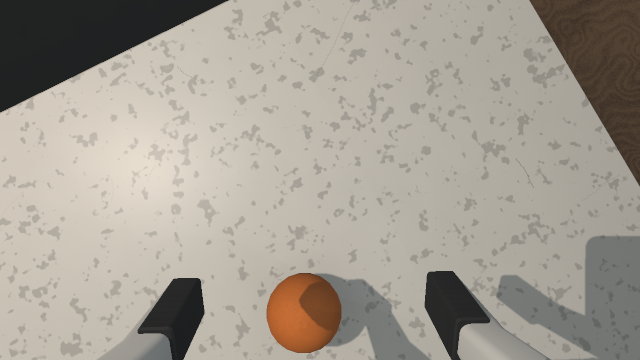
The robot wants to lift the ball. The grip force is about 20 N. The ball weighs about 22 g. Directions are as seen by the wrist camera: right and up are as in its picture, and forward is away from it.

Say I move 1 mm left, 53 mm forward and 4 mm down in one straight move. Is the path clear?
Yes.

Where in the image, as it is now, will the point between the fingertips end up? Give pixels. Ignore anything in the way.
(314, 265)

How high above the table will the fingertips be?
48 mm

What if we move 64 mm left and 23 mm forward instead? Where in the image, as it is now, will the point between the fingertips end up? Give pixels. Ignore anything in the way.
(152, 274)
